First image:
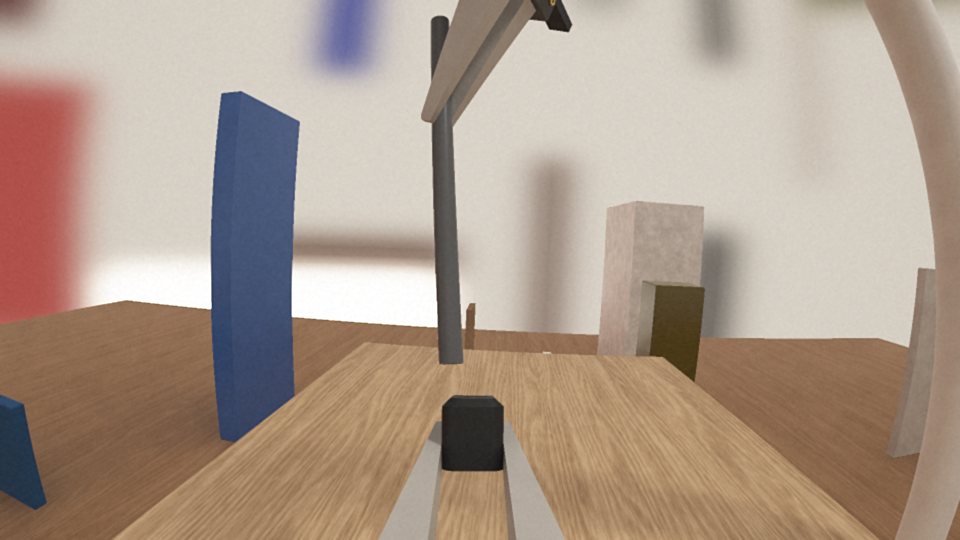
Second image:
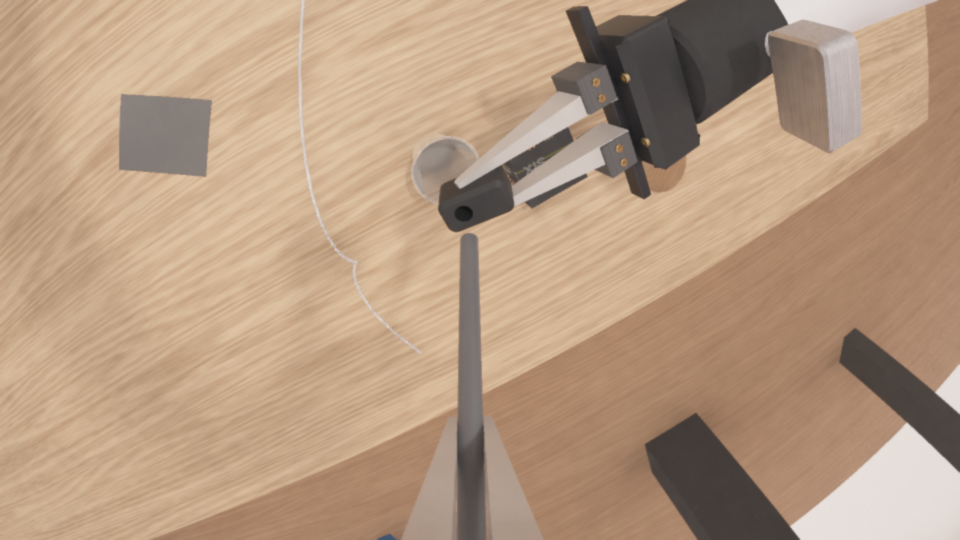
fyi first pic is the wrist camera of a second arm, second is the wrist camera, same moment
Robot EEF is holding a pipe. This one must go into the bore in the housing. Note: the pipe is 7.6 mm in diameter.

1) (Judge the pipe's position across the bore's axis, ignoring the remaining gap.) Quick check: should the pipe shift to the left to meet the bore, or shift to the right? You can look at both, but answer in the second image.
It should shift to the left.
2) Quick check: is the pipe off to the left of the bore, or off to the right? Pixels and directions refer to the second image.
It's off to the right.
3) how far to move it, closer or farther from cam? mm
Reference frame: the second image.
closer, 6.8 mm
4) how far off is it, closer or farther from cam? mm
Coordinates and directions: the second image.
farther, 6.8 mm
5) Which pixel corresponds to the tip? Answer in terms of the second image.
[469, 240]
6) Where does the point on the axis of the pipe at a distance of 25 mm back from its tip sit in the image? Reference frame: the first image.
[447, 283]
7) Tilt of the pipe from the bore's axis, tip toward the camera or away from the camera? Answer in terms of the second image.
Toward
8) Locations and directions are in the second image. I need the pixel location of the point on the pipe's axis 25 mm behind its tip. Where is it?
[469, 282]
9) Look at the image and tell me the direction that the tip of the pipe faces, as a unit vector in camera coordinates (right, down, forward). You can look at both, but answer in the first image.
[0.06, 0.97, -0.25]
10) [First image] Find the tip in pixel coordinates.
[451, 363]
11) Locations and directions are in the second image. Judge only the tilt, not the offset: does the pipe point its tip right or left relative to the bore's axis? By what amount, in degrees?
0°
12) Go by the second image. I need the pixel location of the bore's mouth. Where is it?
[463, 213]
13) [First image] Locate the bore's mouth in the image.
[474, 396]
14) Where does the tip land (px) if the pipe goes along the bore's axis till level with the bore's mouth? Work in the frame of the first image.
[450, 395]
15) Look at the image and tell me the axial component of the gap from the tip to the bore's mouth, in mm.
9.8
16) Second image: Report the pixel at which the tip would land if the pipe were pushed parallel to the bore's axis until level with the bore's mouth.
[469, 227]
